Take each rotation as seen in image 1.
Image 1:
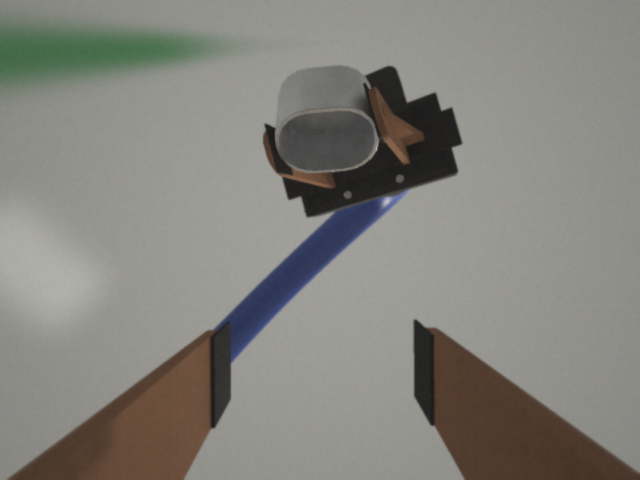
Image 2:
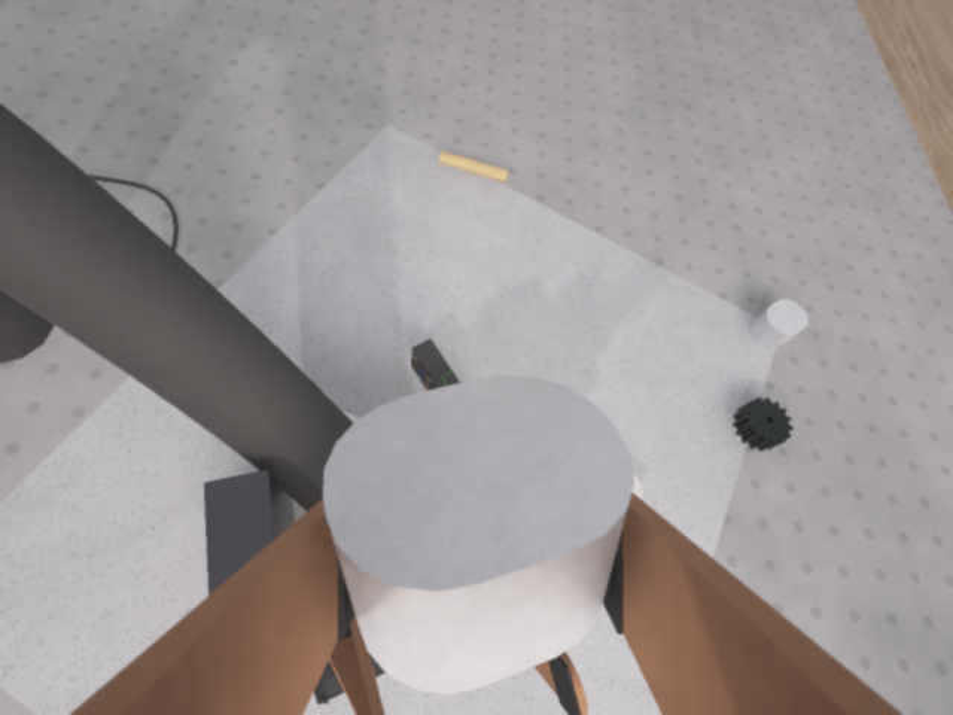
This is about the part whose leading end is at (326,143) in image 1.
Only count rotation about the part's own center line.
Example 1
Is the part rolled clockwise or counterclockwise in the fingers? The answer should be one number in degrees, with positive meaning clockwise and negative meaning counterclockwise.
19
